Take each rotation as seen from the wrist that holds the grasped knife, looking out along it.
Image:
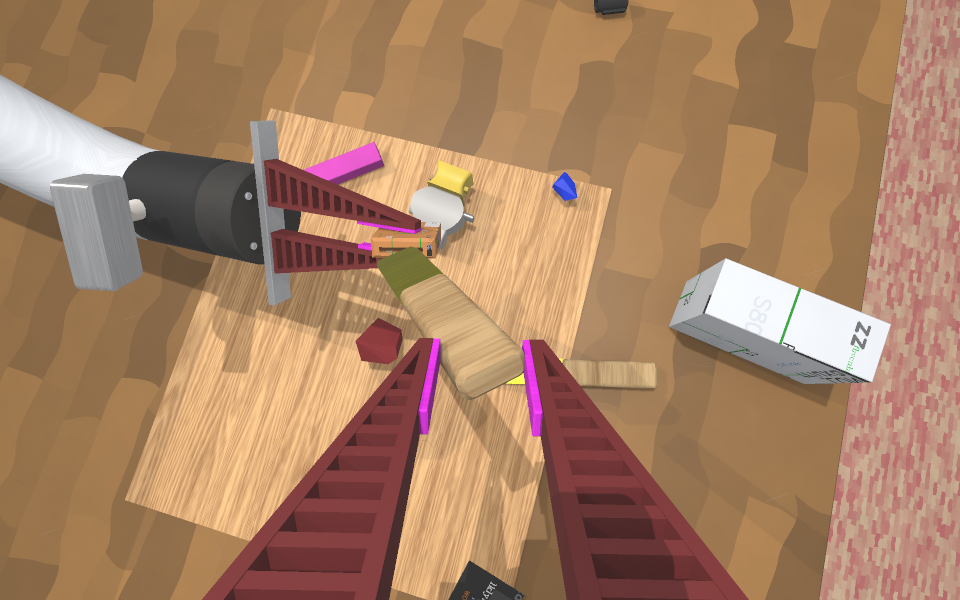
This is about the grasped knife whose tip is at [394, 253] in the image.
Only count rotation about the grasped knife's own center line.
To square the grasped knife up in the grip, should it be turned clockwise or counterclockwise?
Clockwise
